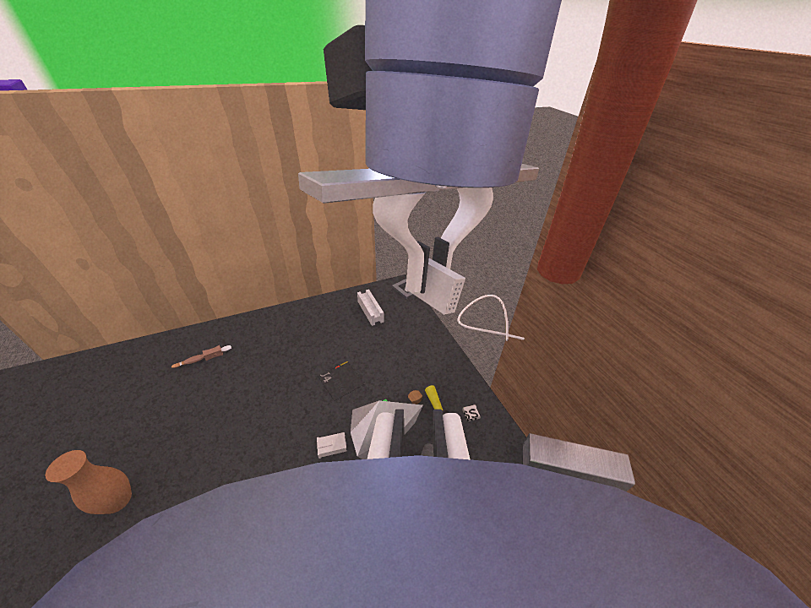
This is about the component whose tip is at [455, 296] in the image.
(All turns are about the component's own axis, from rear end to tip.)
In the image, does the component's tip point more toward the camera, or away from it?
toward
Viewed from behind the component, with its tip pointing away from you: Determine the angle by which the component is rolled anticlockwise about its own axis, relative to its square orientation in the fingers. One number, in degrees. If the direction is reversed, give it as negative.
+11
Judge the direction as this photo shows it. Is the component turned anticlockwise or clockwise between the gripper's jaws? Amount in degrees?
11° clockwise
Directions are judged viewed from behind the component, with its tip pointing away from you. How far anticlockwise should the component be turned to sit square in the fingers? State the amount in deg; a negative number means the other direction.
-11
